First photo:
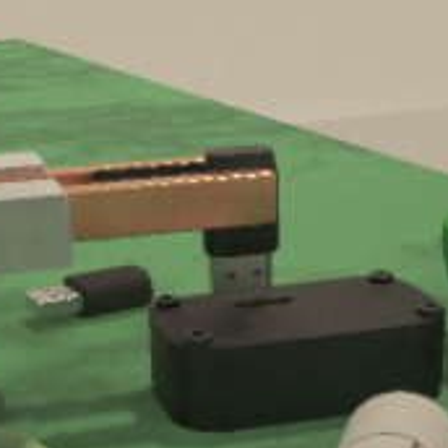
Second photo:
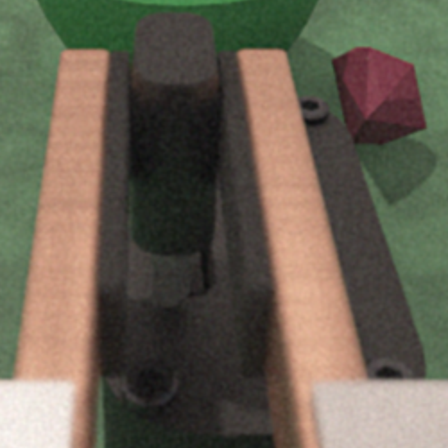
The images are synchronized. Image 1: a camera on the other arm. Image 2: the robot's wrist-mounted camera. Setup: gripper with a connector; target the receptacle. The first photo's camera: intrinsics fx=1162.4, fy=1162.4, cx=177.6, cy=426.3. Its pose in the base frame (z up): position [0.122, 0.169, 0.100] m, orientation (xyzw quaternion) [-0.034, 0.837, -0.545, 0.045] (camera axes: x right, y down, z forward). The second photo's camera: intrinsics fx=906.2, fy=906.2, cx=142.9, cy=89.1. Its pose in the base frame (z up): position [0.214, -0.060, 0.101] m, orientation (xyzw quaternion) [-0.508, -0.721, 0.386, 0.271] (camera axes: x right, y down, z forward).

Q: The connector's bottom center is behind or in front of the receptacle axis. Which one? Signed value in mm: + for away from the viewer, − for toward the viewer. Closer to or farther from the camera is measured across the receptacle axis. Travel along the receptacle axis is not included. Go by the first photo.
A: +2.0
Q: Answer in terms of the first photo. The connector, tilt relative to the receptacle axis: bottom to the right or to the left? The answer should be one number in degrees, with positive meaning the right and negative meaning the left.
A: 0
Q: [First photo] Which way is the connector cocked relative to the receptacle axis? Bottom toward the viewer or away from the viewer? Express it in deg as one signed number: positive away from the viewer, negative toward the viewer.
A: 0
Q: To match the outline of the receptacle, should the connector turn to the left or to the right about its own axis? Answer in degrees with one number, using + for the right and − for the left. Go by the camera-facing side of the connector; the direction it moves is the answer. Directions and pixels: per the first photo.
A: +1
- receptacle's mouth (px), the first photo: [264, 302]
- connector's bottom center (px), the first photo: [241, 289]
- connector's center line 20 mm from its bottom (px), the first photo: [240, 202]
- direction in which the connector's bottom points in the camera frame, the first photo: [0.04, 0.91, 0.40]
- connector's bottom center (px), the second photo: [170, 264]
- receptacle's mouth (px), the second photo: [195, 255]
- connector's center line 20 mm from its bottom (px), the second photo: [172, 133]
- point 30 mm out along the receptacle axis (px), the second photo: [203, 56]
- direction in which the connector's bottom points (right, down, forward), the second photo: [0.00, 0.83, 0.56]
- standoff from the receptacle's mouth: 2.5 mm
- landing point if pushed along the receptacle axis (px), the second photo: [169, 279]
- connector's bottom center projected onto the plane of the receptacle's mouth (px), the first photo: [241, 300]
